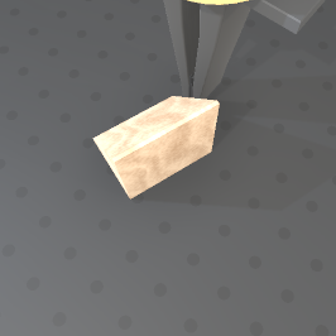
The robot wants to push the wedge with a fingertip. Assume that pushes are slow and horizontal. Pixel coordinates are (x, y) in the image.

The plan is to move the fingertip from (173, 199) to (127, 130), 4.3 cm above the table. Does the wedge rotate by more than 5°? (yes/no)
yes
